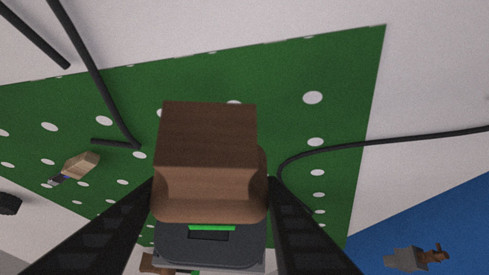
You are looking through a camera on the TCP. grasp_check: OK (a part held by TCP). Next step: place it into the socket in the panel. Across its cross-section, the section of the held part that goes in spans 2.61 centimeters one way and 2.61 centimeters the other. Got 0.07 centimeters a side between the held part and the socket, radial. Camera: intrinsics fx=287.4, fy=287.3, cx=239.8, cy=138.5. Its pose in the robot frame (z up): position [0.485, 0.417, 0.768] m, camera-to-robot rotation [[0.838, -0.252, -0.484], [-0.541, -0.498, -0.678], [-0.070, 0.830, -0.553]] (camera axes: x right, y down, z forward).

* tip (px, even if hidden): [213, 208]
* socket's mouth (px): [210, 219]
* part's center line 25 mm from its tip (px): [212, 195]
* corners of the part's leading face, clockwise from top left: [194, 188], [233, 189], [233, 229], [191, 228]
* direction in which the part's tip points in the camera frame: [-0.06, 0.48, 0.87]
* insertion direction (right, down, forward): [0.00, 0.55, 0.83]
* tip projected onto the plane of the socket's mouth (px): [217, 227]
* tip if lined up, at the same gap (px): [204, 199]
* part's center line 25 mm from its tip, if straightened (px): [209, 191]
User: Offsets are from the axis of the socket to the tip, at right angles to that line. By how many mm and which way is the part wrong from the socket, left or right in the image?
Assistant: 3.7 mm right
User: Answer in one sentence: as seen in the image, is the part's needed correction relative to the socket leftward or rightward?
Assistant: Its needed correction is leftward.
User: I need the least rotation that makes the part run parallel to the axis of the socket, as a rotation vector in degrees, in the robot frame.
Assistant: [-4, 2, 4]
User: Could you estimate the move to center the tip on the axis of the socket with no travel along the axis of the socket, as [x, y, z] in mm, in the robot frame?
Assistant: [-5.0, 3.2, -5.5]
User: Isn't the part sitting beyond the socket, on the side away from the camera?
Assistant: No
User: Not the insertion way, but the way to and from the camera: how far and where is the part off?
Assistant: 7.2 mm too close to the camera
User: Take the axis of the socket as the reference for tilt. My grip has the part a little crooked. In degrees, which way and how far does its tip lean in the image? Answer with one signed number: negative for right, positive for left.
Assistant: 2.1°
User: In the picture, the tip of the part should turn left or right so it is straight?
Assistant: right
